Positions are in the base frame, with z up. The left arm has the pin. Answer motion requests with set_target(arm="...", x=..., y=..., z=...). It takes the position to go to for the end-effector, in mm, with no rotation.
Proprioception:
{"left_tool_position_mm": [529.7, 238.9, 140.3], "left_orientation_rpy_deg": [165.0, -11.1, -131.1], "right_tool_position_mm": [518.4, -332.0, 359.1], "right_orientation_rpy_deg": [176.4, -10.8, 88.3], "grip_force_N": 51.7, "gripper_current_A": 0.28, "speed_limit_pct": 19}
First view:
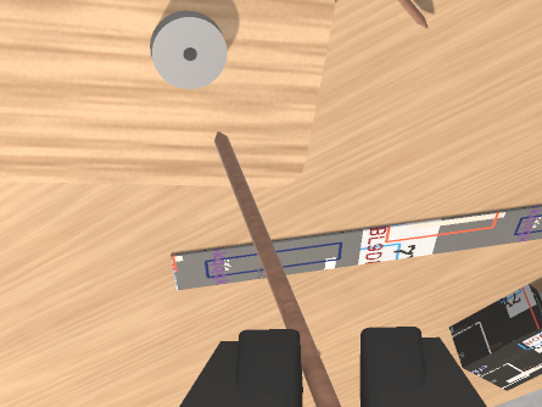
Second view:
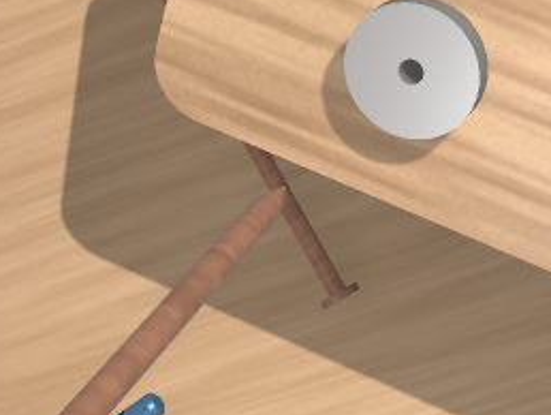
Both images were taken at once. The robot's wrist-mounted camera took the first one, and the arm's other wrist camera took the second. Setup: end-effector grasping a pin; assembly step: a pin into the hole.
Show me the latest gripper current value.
0.28 A
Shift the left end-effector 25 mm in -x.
set_target(arm="left", x=504.7, y=238.9, z=140.3)
